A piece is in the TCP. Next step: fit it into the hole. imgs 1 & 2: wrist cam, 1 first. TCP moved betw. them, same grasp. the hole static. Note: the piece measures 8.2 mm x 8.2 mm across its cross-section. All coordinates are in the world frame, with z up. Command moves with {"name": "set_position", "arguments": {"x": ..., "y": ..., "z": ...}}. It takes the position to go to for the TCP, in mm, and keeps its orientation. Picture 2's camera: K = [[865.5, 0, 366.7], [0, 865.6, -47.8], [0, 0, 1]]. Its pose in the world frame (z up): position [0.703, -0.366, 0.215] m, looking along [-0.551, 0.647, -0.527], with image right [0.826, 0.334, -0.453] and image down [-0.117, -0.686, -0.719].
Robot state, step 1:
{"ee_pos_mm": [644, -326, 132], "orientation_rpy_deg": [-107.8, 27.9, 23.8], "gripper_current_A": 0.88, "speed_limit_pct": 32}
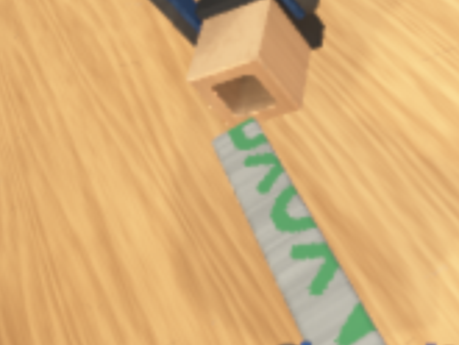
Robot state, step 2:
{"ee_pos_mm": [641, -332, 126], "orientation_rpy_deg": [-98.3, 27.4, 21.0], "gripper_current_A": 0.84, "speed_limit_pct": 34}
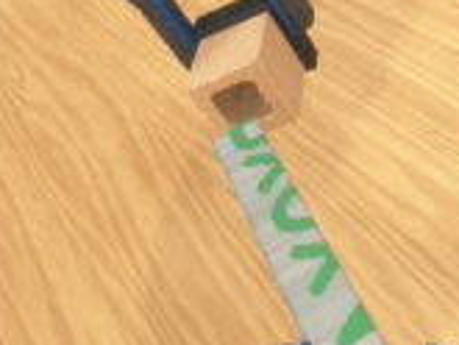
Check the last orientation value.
[-98.3, 27.4, 21.0]
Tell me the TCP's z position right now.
126
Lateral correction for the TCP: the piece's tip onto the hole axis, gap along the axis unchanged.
{"name": "set_position", "arguments": {"x": 639, "y": -333, "z": 126}}
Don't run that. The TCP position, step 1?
[644, -326, 132]
